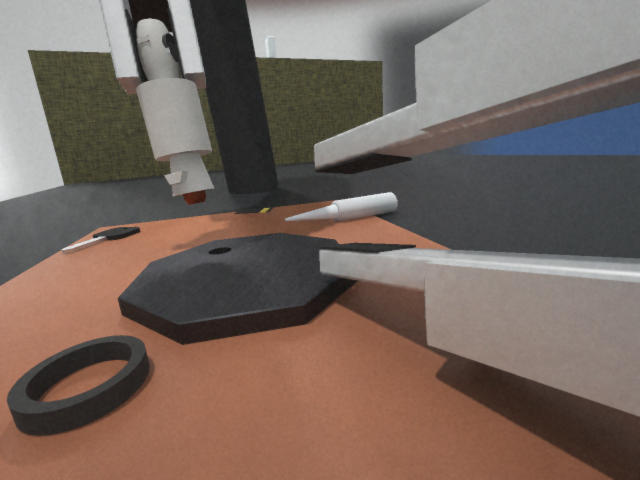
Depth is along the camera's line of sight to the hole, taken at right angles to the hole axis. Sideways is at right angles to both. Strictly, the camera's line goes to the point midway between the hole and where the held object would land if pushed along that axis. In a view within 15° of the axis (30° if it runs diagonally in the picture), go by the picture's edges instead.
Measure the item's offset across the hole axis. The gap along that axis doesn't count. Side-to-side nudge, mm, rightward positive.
7.7 mm
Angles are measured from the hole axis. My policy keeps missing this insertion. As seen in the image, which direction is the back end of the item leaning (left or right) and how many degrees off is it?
Left, 5 degrees
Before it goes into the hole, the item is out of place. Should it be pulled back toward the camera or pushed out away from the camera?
Pulled back
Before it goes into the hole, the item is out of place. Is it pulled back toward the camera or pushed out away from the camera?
Pushed out
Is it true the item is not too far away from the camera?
No
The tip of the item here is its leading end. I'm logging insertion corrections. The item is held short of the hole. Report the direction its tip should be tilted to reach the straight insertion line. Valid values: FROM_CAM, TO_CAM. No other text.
FROM_CAM
